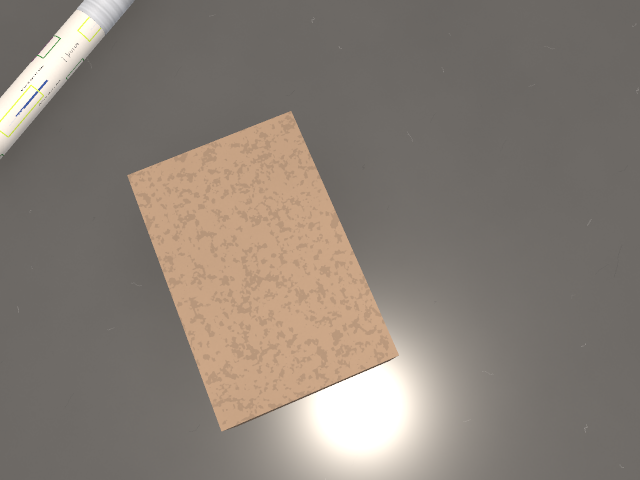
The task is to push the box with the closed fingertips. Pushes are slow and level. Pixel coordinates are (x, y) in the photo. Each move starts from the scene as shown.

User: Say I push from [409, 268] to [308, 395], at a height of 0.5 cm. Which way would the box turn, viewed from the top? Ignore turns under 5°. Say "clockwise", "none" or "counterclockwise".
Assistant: clockwise

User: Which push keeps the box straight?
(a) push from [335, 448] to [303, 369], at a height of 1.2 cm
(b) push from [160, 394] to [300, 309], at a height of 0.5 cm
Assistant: (a)

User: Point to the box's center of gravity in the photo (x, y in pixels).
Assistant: [263, 271]

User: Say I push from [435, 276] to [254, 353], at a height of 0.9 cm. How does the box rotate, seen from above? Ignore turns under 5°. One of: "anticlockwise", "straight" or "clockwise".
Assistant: clockwise

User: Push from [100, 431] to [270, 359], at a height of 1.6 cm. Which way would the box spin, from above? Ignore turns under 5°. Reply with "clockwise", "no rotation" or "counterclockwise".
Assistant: counterclockwise

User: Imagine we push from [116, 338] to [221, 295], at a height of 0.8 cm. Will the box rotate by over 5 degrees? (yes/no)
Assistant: no
